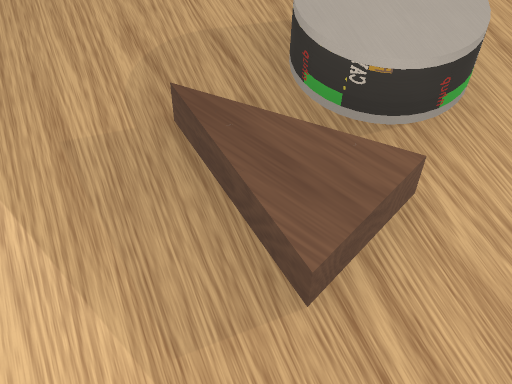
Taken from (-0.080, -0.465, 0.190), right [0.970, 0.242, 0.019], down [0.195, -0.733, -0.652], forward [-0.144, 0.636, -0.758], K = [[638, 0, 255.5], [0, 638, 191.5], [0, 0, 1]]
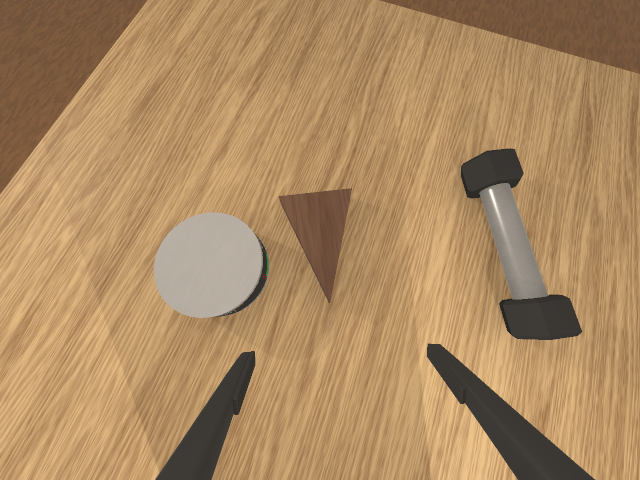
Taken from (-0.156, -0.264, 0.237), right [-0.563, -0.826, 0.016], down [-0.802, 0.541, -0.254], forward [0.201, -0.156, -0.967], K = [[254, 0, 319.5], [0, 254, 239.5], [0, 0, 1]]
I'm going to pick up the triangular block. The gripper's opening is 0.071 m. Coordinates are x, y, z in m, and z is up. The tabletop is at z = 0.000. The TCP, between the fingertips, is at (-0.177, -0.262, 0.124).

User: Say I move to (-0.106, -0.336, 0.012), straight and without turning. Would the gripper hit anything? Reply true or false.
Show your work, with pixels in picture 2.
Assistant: Path of the gripper's tip: (341, 353) to (350, 216)
Height above the table: 0.124 m to 0.012 m
After 0.139 m, a finger hits the triangular block at (309, 226).
Answer: true
